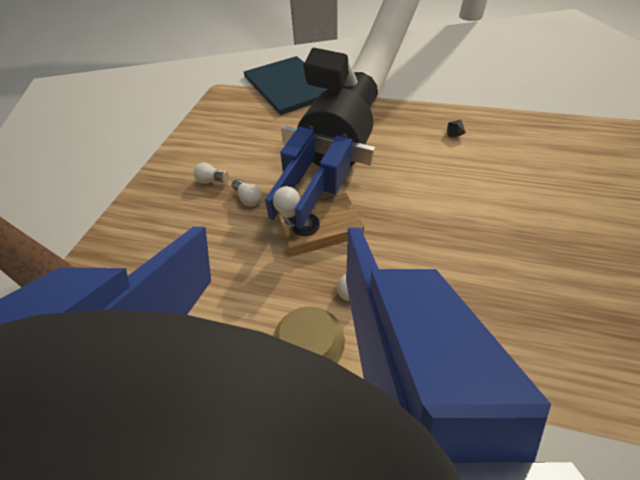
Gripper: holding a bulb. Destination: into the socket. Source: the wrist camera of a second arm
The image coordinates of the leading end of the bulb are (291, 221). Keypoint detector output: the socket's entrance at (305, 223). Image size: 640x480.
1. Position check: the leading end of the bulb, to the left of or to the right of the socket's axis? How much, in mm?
left, 11.5 mm
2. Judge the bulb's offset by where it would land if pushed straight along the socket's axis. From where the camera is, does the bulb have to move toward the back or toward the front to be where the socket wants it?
back
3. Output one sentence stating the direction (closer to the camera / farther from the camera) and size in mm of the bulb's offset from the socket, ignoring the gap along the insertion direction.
The bulb is 3.0 mm closer to the camera.
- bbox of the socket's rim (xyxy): [297, 217, 312, 228]
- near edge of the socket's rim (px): (306, 228)
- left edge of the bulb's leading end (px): (285, 222)
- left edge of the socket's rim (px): (297, 224)
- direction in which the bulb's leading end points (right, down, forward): [0.09, 0.63, 0.77]
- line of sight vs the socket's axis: 41 deg
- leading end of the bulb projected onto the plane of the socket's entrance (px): (292, 227)
